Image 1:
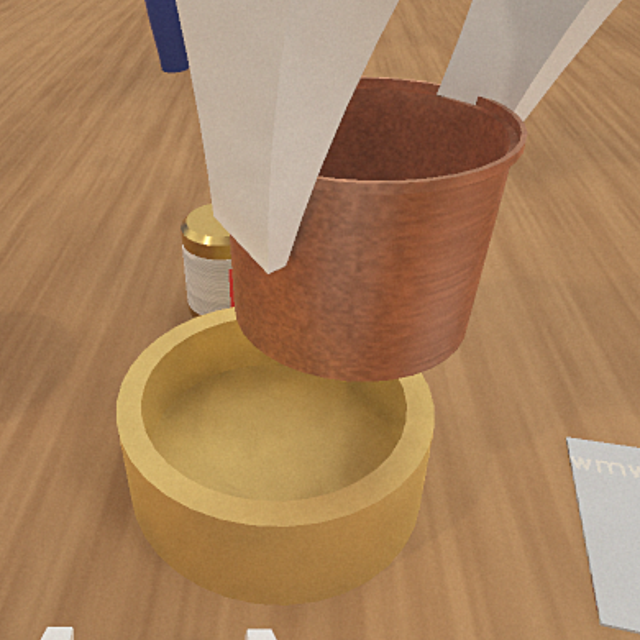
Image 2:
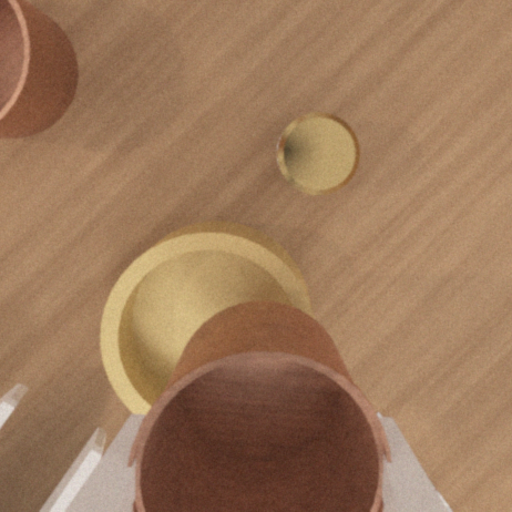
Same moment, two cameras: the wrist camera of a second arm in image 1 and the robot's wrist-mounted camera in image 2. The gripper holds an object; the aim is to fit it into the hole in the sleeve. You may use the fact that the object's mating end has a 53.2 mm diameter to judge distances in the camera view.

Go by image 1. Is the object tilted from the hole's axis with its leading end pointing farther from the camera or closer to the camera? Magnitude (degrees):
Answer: Closer, 1°
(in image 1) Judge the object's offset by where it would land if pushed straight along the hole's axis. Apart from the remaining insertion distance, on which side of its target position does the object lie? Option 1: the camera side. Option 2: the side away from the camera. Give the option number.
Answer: 2
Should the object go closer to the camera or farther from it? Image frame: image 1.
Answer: Closer
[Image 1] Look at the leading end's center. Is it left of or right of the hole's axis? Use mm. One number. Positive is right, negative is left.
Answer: +17.6
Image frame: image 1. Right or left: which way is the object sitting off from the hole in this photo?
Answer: right
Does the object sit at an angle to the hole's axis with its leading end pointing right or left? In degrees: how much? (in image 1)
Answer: Left, 1°
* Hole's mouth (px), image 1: (271, 394)
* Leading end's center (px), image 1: (347, 307)
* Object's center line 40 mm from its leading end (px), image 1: (362, 145)
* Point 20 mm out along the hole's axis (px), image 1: (270, 330)
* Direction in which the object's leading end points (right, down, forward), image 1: [0.05, 0.83, 0.56]
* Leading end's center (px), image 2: (260, 382)
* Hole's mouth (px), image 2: (208, 338)
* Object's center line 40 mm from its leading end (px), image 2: (261, 465)
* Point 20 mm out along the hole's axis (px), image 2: (200, 363)
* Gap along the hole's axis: 20.5 mm
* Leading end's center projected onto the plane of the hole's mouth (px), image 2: (261, 355)
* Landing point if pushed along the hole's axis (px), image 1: (343, 372)
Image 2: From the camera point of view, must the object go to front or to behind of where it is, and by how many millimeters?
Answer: To front, 2.7 mm
